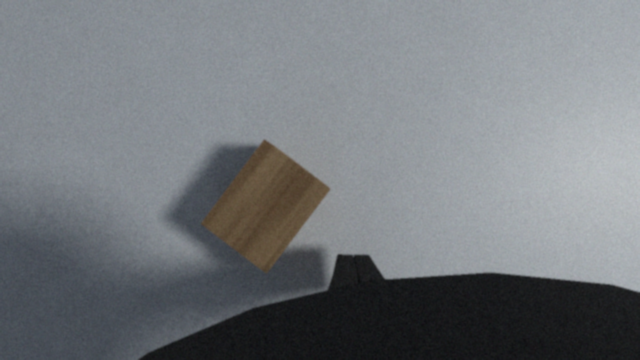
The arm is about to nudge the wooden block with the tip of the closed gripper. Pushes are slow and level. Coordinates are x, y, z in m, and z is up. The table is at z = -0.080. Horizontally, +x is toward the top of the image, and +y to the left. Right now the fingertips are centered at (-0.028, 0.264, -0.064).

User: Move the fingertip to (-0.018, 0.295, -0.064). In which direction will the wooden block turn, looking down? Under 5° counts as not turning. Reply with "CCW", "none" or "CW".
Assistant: CW

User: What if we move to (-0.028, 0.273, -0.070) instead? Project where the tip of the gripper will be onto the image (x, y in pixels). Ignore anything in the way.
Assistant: (325, 272)

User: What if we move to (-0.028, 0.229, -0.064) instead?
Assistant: (453, 277)
